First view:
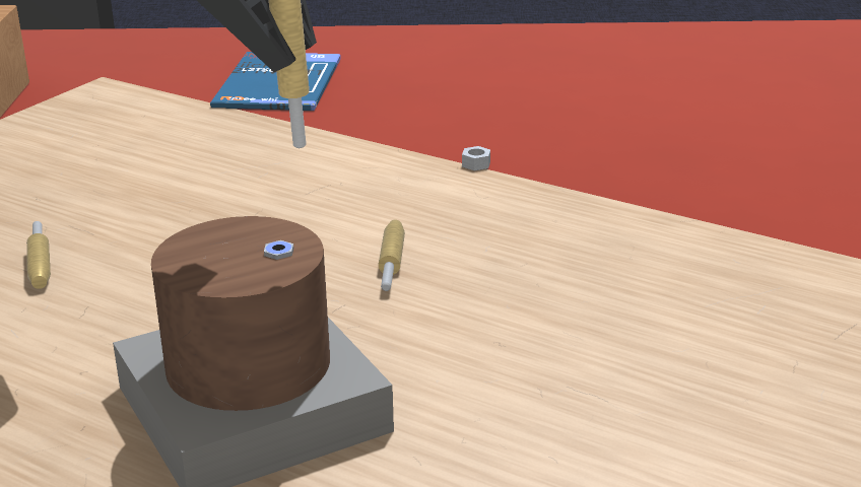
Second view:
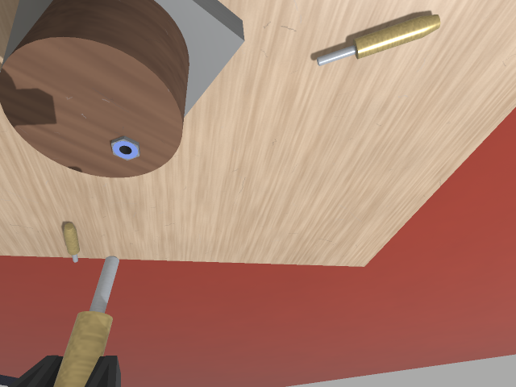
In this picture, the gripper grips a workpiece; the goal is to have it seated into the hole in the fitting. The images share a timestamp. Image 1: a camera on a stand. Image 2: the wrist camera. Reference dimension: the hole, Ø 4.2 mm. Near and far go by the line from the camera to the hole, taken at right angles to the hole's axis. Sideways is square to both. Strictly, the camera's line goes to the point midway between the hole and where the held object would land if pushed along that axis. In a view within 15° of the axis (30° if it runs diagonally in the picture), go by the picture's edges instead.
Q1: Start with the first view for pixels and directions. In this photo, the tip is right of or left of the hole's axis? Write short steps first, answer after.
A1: Tip at (299,146), hole at (278,247)
Gap along the axis ≈ 37.1 mm
Pushed straight in, it lands at (307,253)
Its miss has a component of 27.9 px right
Scale that way ≈ 3.14 px/mm
Offset = 27.9 / 3.14 = 8.9 mm
Answer: right

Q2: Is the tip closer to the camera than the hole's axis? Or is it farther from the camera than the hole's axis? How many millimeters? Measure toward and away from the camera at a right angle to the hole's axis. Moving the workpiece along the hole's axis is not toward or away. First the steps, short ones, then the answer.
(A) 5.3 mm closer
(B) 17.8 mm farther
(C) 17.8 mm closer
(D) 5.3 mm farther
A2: The first view: tip at (299,146), hole at (278,247)
The second view: tip at (113,258), hole at (125,150)
Let g be the gap along the axis, d the offset away from the first view's camera, and s the offset to the right in the first view
s ≈ 8.9 mm
In the first view it looks 30.3 mm out along the axis: 0.89 g + 0.46 d - 0.01 s = 30.3
In the second view it looks 32.9 mm out along the axis: 0.71 g - 0.58 d + 0.41 s = 32.9
Solving: g = 36.9 mm, d = -5.3 mm
Answer: A

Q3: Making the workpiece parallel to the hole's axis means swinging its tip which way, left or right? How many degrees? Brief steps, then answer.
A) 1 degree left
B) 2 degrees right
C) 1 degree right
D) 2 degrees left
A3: Tip at (299,146)
30 mm back along its center line: (290,54)
If it were straight, that would be at (293,52)
The difference has a component of 3.5 px left
At about 3.43 px/mm, that's 3.5 / 3.43 = 1.0 mm
Its back end leans asin(1.0 / 30) = 2° that way, so its tip points right
Answer: D

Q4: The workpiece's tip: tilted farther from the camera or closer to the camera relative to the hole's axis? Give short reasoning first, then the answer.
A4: If it were straight, the workpiece would be seen about 67° from end-on
It's seen about 64° from end-on
Its back end leans 67 - 64 = 3° closer to the camera, so its tip points farther from the camera
Answer: farther
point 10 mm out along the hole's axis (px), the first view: (276,219)
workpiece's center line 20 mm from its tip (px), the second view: (93,324)
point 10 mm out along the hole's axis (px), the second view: (120,170)
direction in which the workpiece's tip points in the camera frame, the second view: [0.00, -0.77, 0.63]
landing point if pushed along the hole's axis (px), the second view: (132,170)
